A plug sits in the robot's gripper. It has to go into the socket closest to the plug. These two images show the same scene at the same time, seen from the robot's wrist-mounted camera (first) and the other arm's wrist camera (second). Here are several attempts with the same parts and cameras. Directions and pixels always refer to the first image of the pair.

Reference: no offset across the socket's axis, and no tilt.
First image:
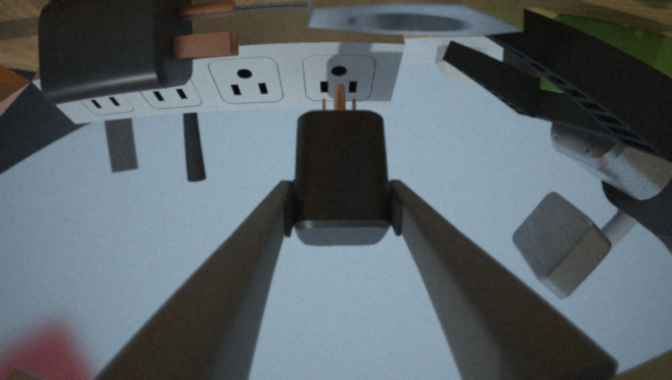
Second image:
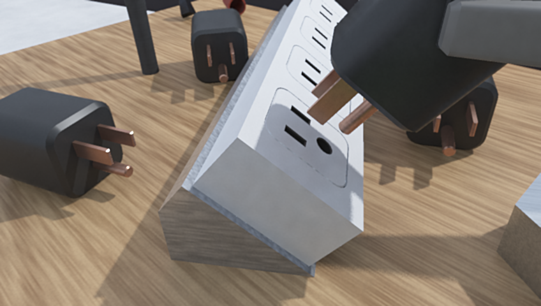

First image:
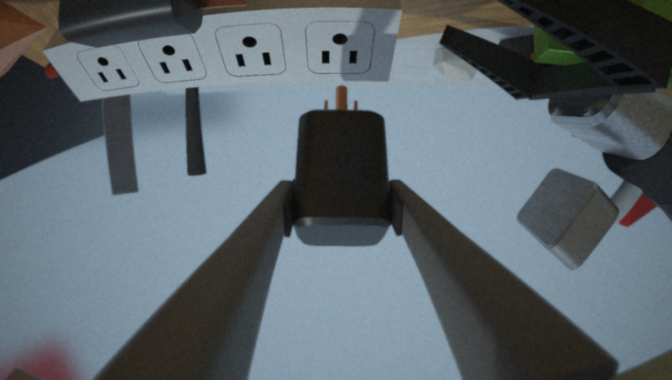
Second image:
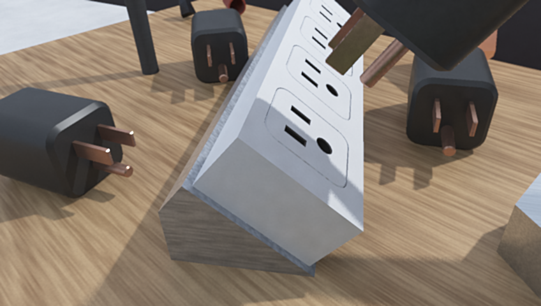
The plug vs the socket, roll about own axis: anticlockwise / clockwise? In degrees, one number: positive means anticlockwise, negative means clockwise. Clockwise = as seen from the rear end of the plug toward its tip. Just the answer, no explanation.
0
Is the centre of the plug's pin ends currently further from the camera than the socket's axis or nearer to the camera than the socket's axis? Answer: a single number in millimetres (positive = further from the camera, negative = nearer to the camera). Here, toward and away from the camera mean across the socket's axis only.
6.5
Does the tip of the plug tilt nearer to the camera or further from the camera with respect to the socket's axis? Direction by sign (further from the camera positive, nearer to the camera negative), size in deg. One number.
-3
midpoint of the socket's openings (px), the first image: (339, 49)
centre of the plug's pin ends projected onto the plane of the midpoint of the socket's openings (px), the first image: (340, 59)
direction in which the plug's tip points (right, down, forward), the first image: [0.01, -0.92, 0.39]
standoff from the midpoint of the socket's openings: 23.6 mm

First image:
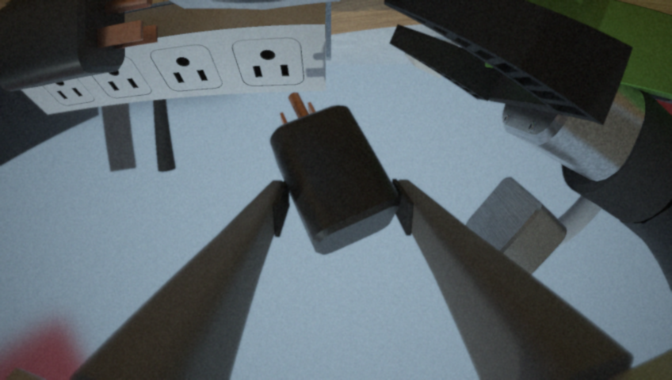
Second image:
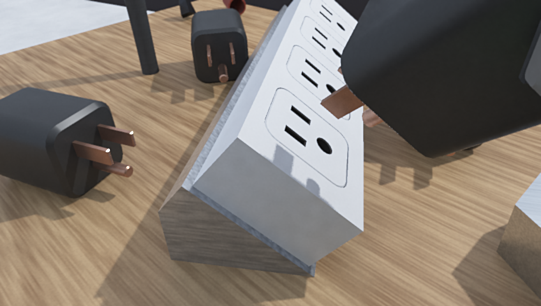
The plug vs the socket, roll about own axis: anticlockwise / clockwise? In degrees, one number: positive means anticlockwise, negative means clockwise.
0
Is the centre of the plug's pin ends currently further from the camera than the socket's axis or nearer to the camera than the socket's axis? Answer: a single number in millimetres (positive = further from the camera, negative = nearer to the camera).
0.2
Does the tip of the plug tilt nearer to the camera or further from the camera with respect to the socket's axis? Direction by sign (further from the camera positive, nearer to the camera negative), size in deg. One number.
6
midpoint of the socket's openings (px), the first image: (269, 63)
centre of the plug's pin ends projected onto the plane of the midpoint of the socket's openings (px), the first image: (297, 66)
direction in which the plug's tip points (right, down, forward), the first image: [-0.42, -0.84, 0.34]
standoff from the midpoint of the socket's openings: 21.0 mm

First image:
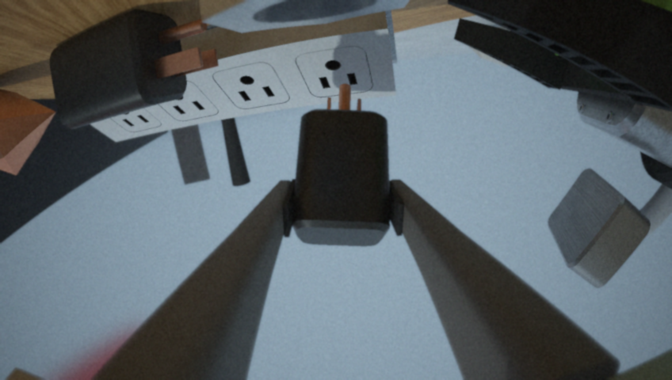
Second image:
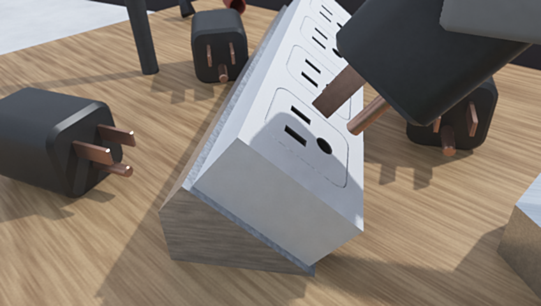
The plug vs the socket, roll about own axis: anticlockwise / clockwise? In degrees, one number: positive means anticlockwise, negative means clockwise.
-13
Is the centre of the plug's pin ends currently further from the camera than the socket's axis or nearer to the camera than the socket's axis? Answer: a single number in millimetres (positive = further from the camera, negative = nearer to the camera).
-0.8
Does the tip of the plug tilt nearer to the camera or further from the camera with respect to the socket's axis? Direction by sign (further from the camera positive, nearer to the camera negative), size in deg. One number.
0
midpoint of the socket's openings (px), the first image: (335, 73)
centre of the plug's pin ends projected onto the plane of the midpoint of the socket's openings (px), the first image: (344, 72)
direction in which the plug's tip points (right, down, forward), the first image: [0.04, -0.94, 0.35]
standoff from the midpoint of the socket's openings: 12.1 mm
